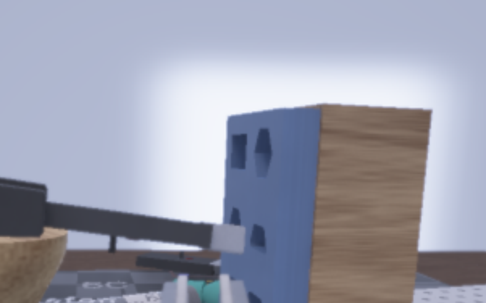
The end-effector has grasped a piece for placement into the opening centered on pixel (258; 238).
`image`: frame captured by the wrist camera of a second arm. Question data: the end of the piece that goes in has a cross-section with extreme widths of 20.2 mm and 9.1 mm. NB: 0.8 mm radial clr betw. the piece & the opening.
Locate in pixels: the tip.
[240, 239]
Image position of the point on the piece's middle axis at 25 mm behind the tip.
[167, 229]
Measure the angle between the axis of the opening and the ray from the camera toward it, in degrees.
72°
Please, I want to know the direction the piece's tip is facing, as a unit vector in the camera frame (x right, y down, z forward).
[0.99, 0.13, 0.11]
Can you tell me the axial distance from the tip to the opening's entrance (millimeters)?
21.2 mm
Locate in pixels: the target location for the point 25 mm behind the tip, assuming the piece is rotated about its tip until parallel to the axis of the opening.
[167, 239]
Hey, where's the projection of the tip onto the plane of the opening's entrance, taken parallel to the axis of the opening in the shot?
[299, 239]
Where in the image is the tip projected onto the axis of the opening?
[208, 238]
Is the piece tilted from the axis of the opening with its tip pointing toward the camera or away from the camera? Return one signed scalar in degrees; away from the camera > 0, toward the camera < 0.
-8
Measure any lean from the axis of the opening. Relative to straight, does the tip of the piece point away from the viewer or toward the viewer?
toward
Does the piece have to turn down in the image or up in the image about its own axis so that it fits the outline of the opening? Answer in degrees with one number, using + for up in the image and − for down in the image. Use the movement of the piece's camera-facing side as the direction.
-6
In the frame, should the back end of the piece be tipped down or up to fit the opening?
down
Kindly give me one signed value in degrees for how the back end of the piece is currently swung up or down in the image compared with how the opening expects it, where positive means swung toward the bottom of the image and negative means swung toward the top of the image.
-7°
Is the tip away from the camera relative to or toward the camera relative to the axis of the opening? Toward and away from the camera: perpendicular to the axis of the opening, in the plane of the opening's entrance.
Toward
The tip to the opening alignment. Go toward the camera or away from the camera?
Away
